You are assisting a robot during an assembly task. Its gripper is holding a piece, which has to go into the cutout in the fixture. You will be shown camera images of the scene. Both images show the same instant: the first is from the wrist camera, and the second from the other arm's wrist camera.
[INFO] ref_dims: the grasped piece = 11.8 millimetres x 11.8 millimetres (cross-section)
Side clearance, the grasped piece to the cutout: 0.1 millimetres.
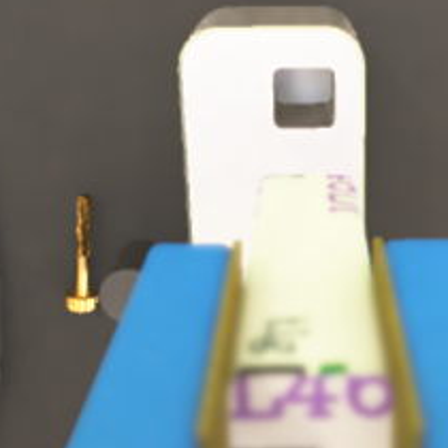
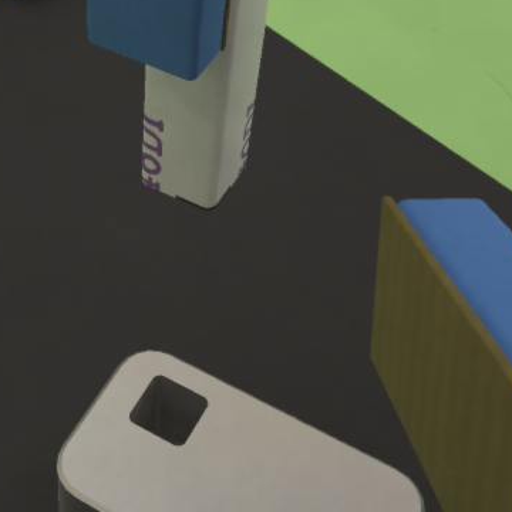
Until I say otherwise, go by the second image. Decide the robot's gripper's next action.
It's lined up and straight, so push it straight in.
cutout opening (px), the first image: (304, 98)
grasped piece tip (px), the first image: (307, 221)
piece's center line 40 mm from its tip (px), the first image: (310, 388)
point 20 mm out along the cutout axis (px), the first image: (304, 124)
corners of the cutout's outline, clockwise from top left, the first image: (271, 67), (335, 66), (335, 128), (273, 129)
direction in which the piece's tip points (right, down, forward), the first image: [-0.02, -0.33, 0.94]
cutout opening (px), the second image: (168, 409)
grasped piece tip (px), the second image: (194, 171)
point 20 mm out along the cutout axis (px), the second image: (174, 351)
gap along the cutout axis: 0.067 m
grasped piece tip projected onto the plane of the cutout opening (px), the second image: (168, 410)
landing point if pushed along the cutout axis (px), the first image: (303, 98)
